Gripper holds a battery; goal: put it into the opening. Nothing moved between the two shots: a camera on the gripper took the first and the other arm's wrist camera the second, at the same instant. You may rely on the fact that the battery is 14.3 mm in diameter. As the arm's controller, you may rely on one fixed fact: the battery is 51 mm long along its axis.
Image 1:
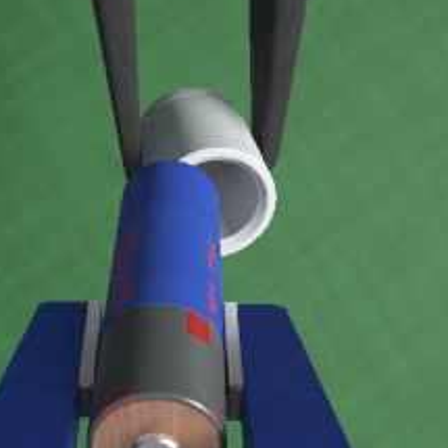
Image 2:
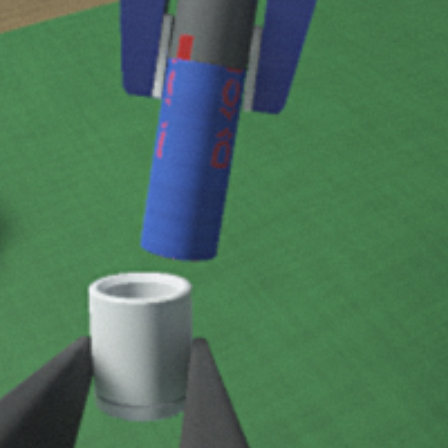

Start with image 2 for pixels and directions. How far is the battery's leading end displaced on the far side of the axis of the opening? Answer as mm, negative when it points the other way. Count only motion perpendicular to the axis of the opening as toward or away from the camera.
-7

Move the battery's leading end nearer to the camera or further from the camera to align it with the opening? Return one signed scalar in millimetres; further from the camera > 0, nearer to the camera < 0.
7

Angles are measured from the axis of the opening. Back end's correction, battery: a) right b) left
b

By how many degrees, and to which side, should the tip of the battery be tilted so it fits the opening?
9.3° to the right

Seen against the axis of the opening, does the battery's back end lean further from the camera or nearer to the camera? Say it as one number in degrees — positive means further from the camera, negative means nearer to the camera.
-1.2
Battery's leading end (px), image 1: [170, 202]
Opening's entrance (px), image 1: [213, 205]
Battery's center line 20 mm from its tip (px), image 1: [165, 279]
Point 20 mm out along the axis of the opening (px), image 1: [238, 276]
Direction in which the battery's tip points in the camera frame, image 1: [0.04, -0.52, 0.85]
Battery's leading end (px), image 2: [178, 251]
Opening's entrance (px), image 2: [140, 285]
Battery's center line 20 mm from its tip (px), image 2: [195, 145]
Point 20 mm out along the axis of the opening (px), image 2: [138, 185]
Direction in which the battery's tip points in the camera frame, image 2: [-0.16, 0.98, 0.15]
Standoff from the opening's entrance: 9 mm
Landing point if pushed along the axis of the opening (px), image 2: [179, 295]
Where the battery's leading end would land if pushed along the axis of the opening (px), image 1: [162, 174]

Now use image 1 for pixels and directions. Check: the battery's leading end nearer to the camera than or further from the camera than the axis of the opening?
Nearer

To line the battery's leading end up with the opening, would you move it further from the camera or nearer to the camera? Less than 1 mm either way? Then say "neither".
Further

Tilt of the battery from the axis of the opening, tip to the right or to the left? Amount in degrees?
Right, 9.0°

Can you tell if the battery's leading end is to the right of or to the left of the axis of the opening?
Left

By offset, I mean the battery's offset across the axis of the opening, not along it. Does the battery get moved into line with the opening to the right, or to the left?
right
